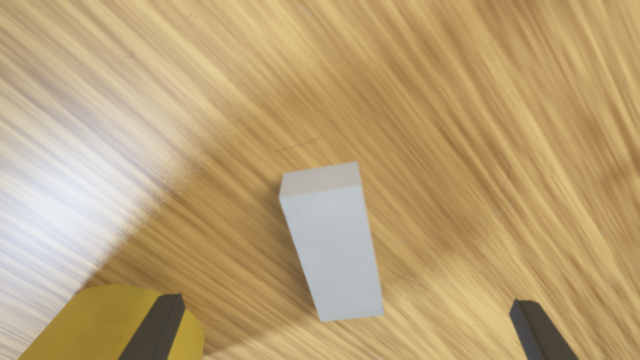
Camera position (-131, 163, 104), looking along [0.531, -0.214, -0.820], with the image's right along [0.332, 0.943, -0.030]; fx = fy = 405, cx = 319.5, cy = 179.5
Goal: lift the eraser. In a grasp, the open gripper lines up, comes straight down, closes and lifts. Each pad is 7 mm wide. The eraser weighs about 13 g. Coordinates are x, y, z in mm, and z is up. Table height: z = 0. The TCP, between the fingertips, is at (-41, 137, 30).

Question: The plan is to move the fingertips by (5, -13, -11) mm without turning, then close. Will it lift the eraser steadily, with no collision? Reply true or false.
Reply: false

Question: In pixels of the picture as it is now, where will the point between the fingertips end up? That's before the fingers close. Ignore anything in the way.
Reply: (309, 291)

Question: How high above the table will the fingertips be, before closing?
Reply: 19 mm

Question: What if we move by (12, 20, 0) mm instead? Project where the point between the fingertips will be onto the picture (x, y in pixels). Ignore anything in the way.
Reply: (423, 317)

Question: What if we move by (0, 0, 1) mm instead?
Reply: (345, 305)

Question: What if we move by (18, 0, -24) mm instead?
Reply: (358, 278)
